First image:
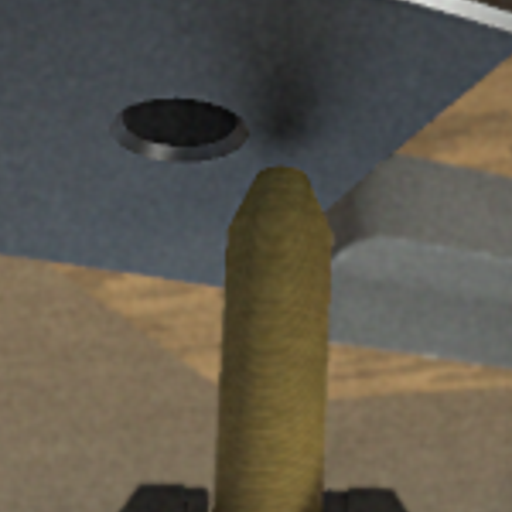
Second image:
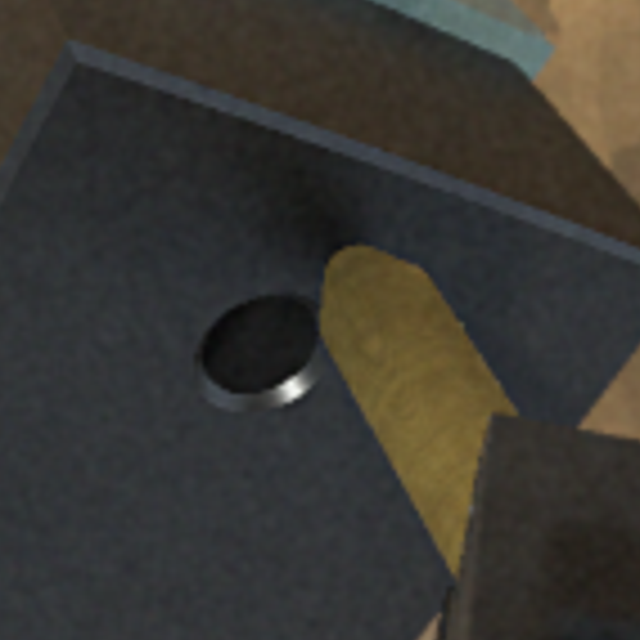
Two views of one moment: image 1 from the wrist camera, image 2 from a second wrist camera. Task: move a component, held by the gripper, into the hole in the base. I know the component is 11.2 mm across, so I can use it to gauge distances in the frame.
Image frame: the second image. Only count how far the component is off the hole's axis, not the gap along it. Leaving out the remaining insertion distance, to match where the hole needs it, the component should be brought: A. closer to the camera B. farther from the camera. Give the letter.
B

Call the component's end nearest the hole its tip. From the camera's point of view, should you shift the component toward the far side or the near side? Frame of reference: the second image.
The far side

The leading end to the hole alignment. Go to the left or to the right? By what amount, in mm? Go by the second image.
11.2 mm left

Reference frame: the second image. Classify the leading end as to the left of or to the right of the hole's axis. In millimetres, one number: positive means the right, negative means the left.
11.2

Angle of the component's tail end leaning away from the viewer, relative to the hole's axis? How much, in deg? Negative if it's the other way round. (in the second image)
1
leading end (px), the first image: (282, 177)
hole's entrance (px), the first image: (179, 131)
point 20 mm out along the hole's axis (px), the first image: (169, 309)
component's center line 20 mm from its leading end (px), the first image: (274, 351)
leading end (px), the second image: (352, 269)
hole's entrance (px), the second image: (264, 353)
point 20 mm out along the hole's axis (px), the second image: (336, 489)
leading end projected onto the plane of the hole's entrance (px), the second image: (344, 256)
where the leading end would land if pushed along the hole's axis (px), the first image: (282, 160)

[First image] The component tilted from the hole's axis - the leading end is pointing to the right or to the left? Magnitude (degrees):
1° right
